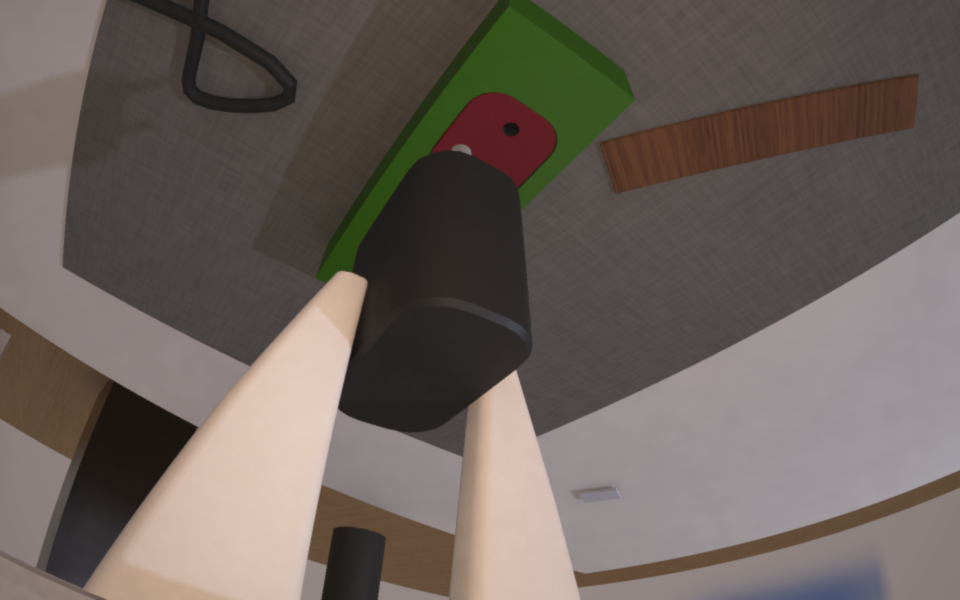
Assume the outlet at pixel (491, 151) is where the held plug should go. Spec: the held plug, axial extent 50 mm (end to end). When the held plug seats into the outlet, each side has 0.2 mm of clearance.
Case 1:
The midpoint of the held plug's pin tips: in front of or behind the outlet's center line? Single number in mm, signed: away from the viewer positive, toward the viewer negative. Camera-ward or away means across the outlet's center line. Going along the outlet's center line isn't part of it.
-15.6
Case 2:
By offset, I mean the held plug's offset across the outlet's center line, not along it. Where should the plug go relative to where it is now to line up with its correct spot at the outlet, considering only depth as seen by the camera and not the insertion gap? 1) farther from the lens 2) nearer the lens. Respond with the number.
1
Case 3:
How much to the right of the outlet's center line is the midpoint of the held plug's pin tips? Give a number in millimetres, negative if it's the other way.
-12.2
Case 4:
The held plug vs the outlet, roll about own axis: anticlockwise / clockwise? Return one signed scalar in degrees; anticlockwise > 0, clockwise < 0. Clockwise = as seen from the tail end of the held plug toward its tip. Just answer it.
1
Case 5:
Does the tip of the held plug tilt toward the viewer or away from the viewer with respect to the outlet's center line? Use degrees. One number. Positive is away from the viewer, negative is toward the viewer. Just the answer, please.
1
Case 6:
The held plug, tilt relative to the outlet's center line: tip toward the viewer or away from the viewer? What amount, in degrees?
Away, 1°
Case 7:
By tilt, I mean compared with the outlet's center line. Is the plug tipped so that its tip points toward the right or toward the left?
Its tip points toward the left.
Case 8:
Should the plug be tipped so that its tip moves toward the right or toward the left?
Its tip should move toward the right.
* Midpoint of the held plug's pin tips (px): (437,182)
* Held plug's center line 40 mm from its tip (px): (424,330)
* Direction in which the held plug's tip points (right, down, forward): [0.00, -0.76, 0.65]
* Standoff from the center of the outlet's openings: 38.2 mm
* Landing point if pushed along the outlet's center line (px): (455,99)
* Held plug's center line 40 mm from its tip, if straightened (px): (408,330)
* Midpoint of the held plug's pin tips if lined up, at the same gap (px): (483,240)
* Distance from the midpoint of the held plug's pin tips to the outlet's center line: 19.8 mm
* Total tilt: 4°
